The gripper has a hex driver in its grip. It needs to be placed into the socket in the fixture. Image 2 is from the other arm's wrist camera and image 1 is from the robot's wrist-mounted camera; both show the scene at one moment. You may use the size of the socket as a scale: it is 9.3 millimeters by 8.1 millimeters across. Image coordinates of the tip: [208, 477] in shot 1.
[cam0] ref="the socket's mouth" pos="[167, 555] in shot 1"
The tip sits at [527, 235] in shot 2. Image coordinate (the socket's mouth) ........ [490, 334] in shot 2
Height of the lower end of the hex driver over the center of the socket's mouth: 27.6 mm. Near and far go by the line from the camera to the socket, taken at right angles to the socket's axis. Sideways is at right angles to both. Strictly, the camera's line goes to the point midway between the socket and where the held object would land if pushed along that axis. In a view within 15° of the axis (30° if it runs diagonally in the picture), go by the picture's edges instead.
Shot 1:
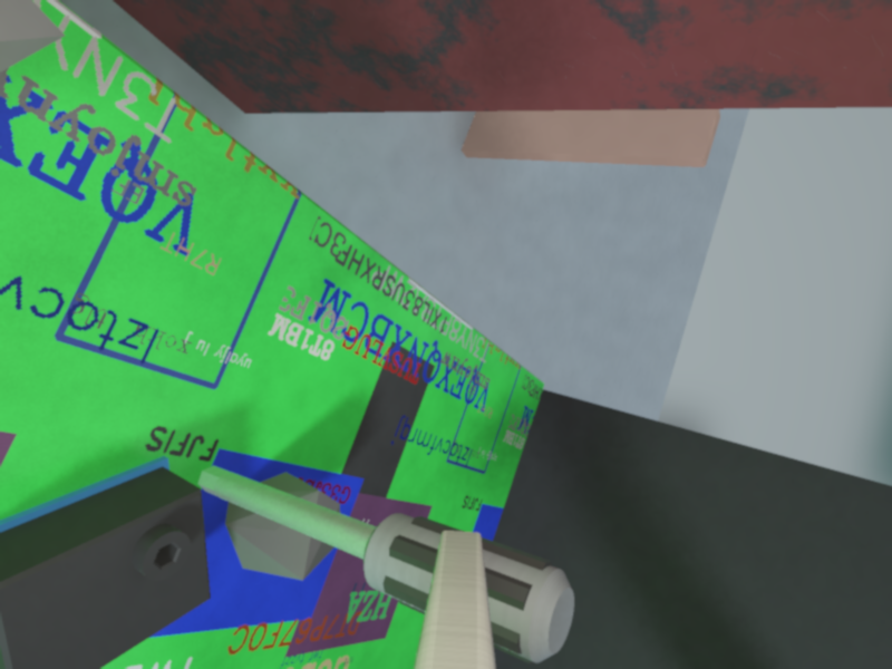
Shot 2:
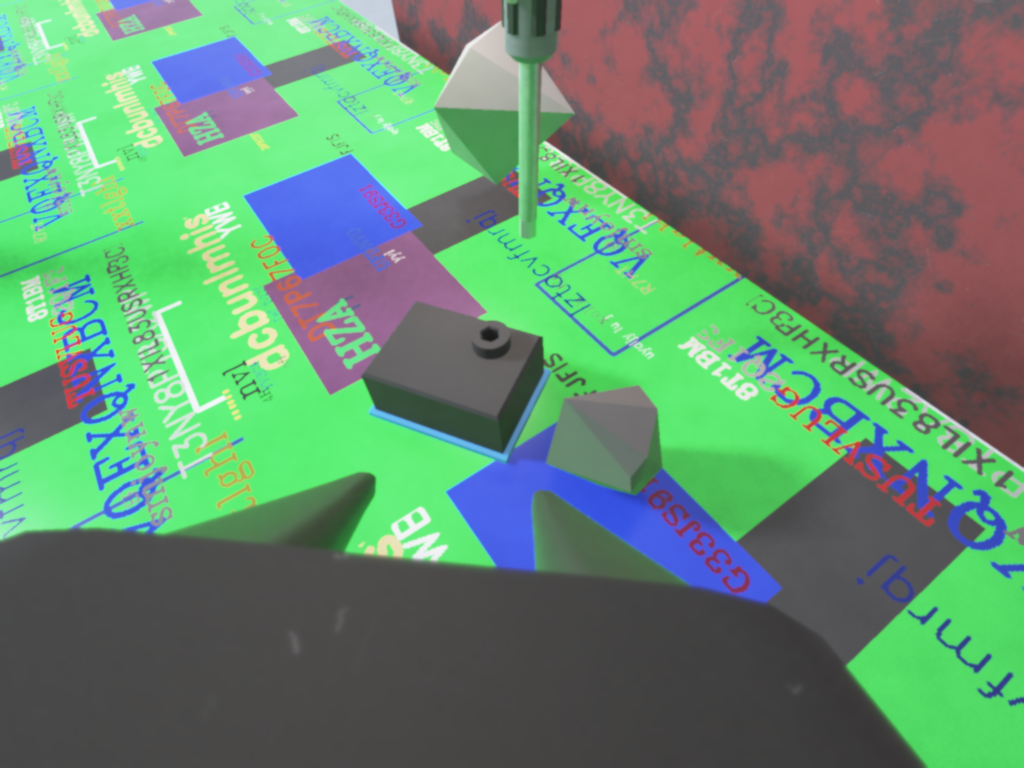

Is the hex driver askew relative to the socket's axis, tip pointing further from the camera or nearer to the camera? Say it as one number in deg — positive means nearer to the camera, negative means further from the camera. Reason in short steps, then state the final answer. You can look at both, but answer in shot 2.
If it were straight, the hex driver would be seen about 52° from end-on
It's seen about 57° from end-on
Its back end leans 57 - 52 = 5° further from the camera, so its tip points nearer to the camera
So: +5
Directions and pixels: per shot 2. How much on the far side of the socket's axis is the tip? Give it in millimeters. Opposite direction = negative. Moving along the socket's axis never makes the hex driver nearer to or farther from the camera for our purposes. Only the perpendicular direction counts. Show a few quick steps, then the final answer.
Shot 2: tip at [527, 235], socket at [490, 334]
Shot 1: tip at [208, 477], socket at [167, 555]
Let g be the gap along the axis, d the offset away from shot 2's camera, and s the offset to the right in shot 2
s ≈ 22.0 mm
In shot 2 it looks 44.9 mm out along the axis: 0.68 g + 0.73 d - 0.04 s = 44.9
In shot 1 it looks -6.4 mm out along the axis: 0.68 g - 0.73 d + 0.07 s = -6.4
Solving: g = 27.8 mm, d = 36.8 mm
So: +36.8
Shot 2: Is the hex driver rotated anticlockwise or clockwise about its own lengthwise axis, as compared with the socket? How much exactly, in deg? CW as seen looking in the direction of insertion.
Anticlockwise, 1 deg
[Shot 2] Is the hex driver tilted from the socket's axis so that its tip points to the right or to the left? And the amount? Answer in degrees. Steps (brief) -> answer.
Tip at [527, 235]
50 mm back along its center line: [529, 131]
If it were straight, that would be at [523, 136]
The difference has a component of 6.5 px to the right
At about 2.4 px/mm, that's 6.5 / 2.4 = 2.7 mm
Its back end leans asin(2.7 / 50) = 3° that way, so its tip points to the left
So: Left, 3 deg
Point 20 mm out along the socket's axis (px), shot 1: [197, 578]
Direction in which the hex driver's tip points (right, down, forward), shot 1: [-0.82, -0.10, 0.56]
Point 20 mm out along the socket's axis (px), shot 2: [486, 304]
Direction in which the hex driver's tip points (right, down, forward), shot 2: [0.01, 0.67, 0.74]
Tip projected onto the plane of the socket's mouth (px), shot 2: [529, 278]
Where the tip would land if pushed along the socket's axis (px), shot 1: [163, 452]
